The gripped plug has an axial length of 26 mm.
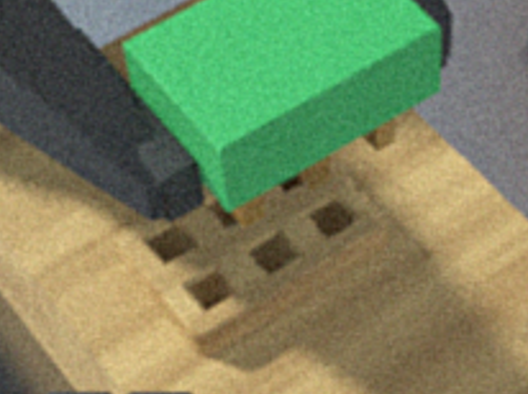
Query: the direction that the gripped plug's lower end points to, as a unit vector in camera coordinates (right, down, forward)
[0.06, 0.58, 0.81]
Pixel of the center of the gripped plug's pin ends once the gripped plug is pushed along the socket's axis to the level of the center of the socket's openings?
(301, 250)
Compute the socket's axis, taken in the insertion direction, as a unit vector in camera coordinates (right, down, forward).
[0.06, 0.58, 0.81]
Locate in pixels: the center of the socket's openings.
(251, 228)
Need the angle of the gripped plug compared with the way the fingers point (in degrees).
90
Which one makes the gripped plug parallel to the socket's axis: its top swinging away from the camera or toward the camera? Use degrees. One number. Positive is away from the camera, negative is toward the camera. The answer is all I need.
0
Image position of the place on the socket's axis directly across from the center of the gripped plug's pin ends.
(238, 129)
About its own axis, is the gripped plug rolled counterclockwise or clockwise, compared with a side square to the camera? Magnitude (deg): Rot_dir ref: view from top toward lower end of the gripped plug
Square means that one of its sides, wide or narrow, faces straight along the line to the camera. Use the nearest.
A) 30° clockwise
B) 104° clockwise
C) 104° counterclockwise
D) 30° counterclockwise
D
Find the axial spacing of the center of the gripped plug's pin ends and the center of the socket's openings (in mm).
25.1
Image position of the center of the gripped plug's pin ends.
(292, 152)
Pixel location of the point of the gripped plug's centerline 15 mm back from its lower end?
(286, 86)
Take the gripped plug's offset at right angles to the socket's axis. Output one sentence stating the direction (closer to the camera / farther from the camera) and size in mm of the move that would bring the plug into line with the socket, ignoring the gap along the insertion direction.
Move it 5.6 mm farther from the camera.
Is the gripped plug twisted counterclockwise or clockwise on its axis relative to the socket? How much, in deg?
1° clockwise
